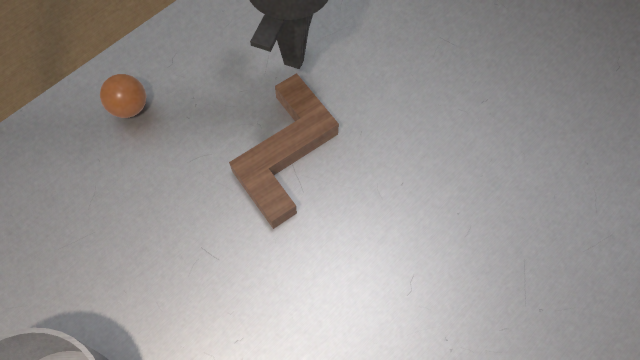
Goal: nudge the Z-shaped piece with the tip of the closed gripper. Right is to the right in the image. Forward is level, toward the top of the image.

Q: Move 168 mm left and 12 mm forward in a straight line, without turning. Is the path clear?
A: Yes
